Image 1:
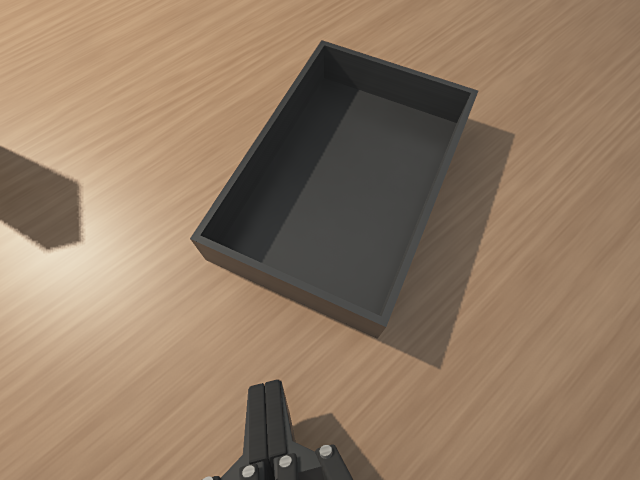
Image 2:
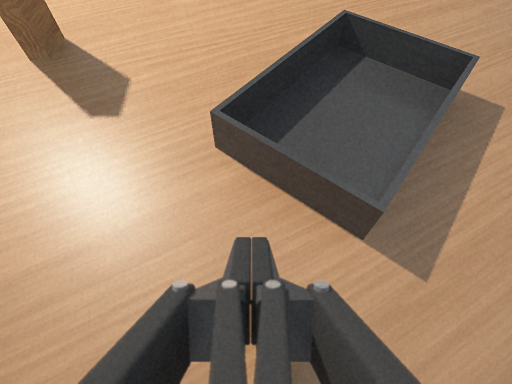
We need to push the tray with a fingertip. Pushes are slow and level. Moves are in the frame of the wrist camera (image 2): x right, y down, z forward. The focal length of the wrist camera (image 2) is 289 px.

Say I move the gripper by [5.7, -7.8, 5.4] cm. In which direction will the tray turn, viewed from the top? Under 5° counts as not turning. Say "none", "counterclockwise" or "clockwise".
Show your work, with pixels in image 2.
The push goes from [251, 261] to [338, 123].
In image 2, it goes mostly up.
The center of mass is at [349, 107]. Projected to the push's height, it's at [352, 98].
The push's line passes through the center of mass.
Pushing up, through the center of mass, slides it with almost no turn.
Answer: none

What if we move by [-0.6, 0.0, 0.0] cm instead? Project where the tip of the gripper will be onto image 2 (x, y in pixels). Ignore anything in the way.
[237, 261]

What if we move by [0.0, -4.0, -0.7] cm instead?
[251, 175]

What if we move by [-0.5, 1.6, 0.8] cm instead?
[241, 288]

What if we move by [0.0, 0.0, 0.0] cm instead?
[251, 261]

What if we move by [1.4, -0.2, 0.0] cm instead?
[280, 257]

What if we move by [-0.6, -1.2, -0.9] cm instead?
[237, 238]

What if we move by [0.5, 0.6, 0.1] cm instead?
[262, 273]
